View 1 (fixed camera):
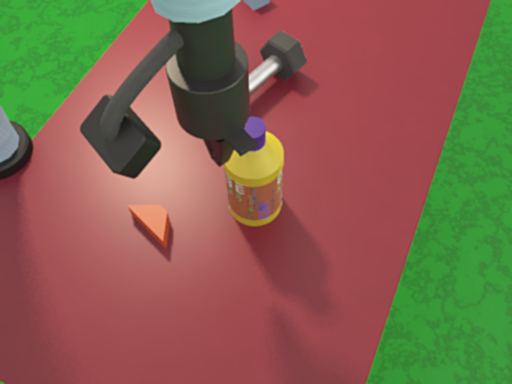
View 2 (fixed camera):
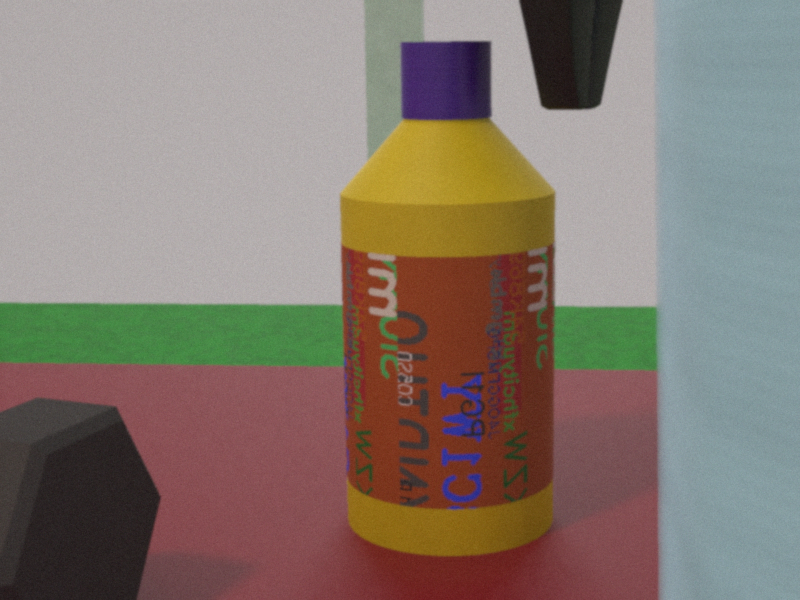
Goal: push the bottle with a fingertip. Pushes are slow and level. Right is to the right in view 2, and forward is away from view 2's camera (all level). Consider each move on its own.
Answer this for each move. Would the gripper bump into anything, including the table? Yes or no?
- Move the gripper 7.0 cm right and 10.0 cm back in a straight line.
No
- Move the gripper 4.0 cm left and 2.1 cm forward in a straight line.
Yes
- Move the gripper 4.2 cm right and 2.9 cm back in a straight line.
No
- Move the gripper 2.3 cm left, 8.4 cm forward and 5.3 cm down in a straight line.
Yes
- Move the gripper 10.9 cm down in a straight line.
Yes
